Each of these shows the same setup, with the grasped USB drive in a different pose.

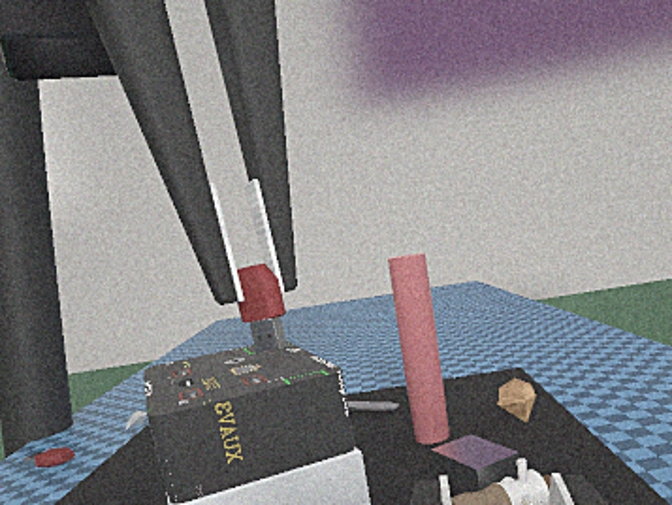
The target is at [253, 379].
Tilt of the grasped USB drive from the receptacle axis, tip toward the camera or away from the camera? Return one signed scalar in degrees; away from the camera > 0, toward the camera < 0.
-4

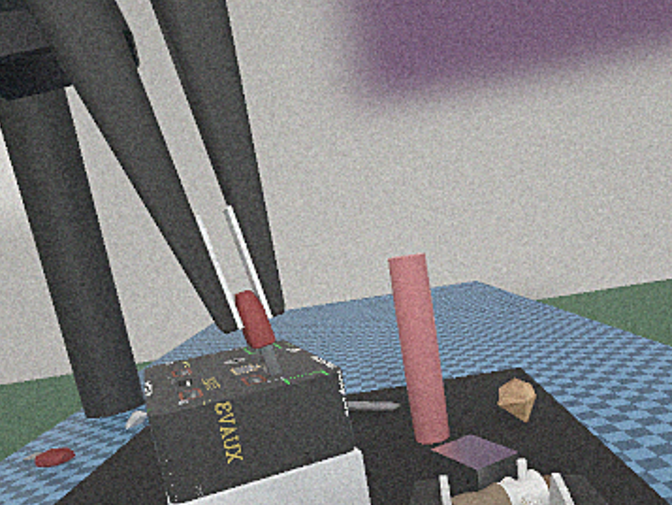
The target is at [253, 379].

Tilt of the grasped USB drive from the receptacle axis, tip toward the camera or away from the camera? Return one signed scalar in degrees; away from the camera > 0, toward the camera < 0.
2
